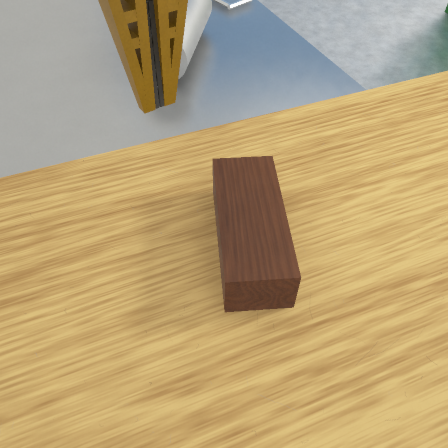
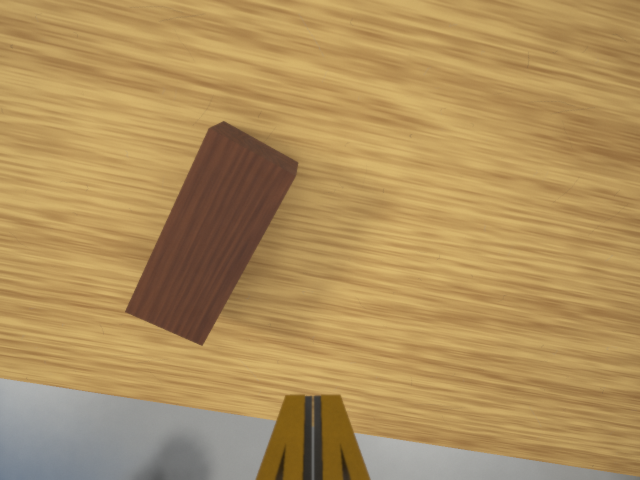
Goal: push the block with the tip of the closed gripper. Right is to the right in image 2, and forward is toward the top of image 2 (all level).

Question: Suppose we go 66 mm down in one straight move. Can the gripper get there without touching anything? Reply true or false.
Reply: true
